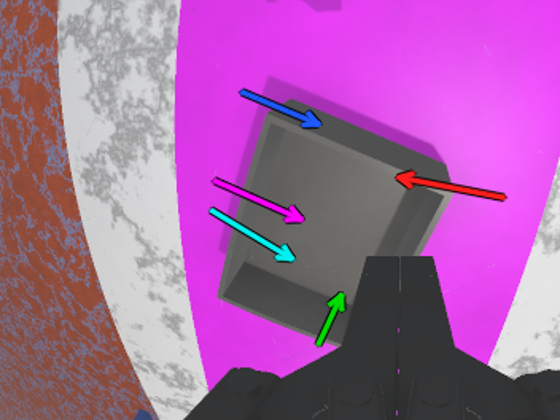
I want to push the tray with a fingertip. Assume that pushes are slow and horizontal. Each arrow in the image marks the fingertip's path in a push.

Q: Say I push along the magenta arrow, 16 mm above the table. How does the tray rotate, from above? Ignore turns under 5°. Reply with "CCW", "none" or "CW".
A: none
